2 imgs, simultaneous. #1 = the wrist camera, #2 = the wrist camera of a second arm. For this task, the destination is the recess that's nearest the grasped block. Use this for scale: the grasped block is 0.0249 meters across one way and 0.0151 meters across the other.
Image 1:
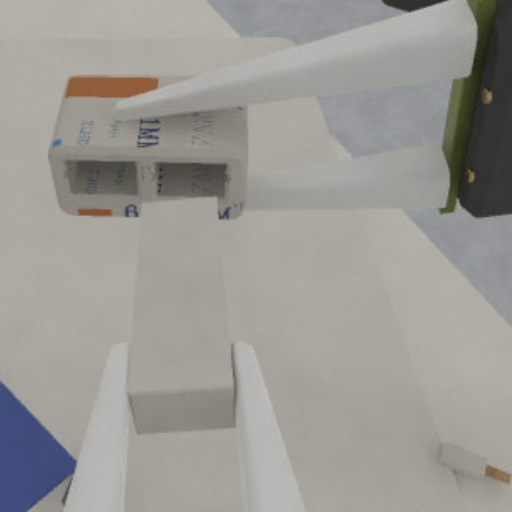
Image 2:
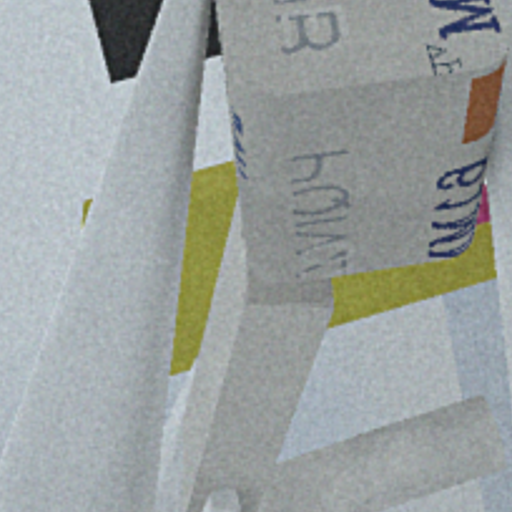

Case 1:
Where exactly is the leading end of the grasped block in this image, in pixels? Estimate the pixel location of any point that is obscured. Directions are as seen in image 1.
(181, 218)

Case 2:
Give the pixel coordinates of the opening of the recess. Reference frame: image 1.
(190, 182)

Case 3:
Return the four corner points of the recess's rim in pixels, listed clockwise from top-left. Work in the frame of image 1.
(154, 164), (226, 166), (224, 200), (156, 198)

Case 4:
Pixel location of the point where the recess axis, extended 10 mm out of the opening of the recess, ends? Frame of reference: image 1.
(189, 201)

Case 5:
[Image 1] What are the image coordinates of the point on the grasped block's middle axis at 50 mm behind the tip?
(182, 312)

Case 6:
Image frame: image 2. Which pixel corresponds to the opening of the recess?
(324, 162)

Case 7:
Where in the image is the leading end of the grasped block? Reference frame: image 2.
(286, 241)

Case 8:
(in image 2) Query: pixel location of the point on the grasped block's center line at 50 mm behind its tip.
(241, 386)

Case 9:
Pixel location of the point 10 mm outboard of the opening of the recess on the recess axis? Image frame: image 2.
(324, 197)

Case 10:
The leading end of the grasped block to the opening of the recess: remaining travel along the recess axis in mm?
25.3 mm

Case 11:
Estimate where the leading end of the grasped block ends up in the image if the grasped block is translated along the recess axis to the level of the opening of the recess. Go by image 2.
(282, 157)

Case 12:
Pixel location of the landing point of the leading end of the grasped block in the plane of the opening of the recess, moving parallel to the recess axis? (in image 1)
(184, 168)

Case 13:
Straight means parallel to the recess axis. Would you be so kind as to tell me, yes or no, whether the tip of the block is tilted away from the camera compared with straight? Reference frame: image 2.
Yes

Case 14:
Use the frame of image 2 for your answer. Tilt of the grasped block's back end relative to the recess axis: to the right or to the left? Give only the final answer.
Left

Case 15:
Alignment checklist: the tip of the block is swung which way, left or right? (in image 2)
right

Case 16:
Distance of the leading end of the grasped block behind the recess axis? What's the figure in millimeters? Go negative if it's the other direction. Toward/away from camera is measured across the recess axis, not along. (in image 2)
1.2

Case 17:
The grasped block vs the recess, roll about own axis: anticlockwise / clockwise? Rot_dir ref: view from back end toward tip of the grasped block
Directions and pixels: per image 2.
Anticlockwise

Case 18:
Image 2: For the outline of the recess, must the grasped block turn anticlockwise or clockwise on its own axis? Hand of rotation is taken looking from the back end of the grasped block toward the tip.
Clockwise
